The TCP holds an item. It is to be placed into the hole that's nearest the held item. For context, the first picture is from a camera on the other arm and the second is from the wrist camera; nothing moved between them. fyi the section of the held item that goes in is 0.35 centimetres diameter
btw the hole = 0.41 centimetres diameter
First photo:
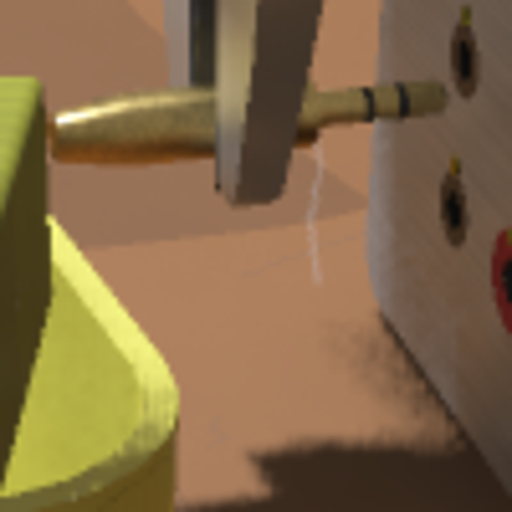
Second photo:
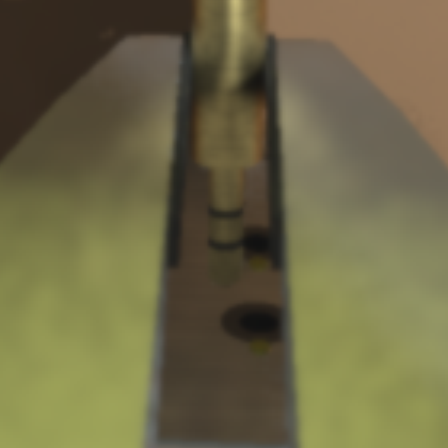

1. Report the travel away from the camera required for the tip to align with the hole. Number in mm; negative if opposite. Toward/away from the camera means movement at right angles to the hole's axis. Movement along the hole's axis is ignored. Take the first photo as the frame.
3

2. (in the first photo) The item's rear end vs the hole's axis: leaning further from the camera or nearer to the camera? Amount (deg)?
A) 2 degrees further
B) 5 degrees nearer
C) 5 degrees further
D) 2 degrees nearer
D

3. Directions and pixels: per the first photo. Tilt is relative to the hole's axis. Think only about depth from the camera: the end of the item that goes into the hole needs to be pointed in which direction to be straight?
Toward the camera

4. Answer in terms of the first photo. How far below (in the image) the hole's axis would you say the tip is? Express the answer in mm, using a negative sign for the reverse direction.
3

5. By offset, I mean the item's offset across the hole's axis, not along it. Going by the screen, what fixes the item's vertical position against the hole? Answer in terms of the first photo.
Bring it higher

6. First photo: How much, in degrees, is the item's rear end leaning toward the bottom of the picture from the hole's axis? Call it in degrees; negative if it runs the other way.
1

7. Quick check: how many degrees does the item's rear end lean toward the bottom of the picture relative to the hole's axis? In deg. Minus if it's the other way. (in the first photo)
1
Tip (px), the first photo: [442, 96]
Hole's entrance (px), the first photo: [464, 60]
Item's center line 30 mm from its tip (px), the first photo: [148, 127]
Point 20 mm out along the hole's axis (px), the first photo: [271, 75]
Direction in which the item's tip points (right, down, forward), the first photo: [0.93, -0.06, 0.37]
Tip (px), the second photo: [224, 280]
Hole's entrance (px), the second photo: [259, 322]
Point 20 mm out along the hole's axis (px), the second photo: [271, 142]
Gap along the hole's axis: 3 mm
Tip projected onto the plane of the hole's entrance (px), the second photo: [222, 310]
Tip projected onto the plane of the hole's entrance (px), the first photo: [476, 93]

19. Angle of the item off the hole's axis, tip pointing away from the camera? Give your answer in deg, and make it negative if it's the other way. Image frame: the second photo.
0

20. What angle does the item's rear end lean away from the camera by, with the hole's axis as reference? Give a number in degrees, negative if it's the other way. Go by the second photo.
0
